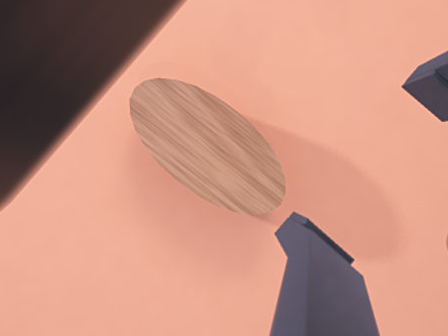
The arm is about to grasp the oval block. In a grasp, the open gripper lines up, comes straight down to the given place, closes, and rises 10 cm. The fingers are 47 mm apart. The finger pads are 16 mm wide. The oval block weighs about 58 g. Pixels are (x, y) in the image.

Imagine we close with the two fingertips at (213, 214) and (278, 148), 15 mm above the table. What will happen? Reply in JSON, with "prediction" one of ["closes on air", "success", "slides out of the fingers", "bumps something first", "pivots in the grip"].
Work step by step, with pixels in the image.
Way in: clear.
The fingers overlap it by 18 mm from their tips.
Width at the pads: 38 mm
Once gripped, the pads press on it about 10° from head-on.
Weight: about 58 g
Center of mass: (206, 147), 26 mm horizontally from the middle of where it's gripped
The pads can hold that.
Answer: {"prediction": "success"}
